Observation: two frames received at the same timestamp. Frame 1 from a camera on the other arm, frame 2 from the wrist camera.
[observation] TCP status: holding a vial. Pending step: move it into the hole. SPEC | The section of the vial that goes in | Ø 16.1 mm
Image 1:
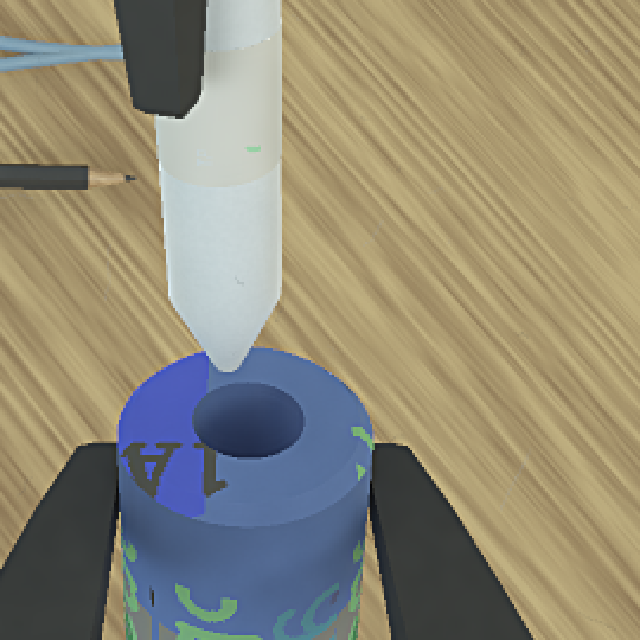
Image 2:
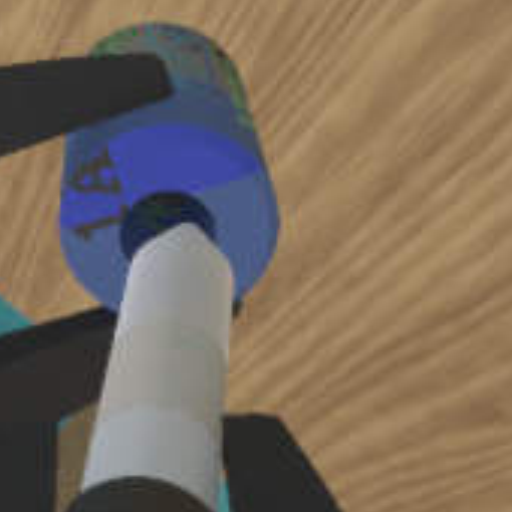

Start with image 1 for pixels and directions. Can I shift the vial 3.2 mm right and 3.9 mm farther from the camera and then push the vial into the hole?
Not yet. That move goes the wrong way. Tilt the vial's tail end 7.7 deg farther from the camera, pivoting on its tip. Shift the vial 3.2 mm right and 3.9 mm closer to the camera. Then slide it straight in.
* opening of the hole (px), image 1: (248, 418)
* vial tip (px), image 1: (227, 362)
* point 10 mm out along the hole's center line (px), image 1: (249, 363)
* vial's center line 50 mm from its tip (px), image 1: (216, 67)
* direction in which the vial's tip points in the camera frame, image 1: [0.02, 0.87, 0.50]
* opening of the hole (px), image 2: (168, 234)
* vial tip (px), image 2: (187, 233)
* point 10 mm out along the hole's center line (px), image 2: (171, 264)
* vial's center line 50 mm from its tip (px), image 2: (159, 428)
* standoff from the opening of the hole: 7.2 mm
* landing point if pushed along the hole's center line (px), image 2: (184, 212)
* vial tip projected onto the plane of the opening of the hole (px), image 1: (227, 400)
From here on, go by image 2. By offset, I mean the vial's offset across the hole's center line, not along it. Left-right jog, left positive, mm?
3.3 mm
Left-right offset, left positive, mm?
-3.3 mm
